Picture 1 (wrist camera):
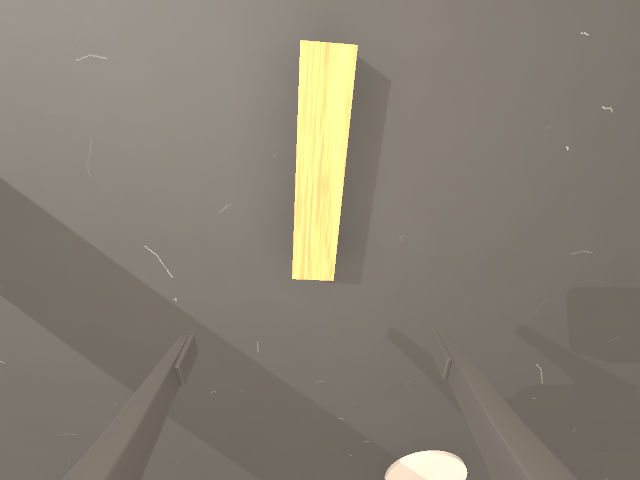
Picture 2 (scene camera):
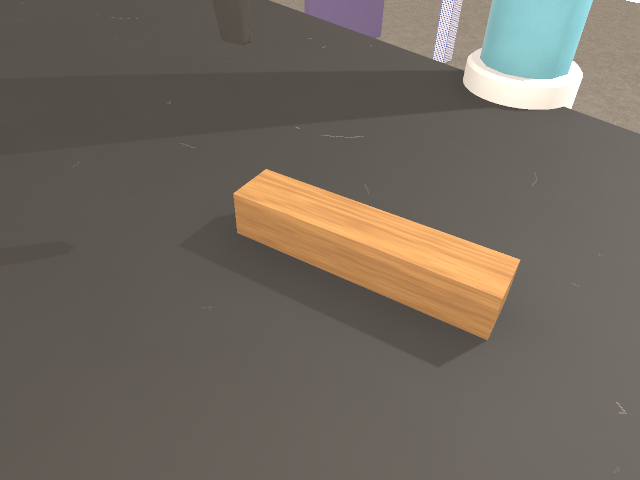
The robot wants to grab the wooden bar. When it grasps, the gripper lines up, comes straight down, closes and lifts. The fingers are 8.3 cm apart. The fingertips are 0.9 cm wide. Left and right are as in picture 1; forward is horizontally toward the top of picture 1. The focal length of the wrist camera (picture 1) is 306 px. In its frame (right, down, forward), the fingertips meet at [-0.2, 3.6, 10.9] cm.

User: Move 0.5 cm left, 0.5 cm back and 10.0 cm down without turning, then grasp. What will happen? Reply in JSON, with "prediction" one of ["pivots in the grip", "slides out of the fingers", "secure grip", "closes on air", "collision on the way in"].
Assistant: {"prediction": "secure grip"}
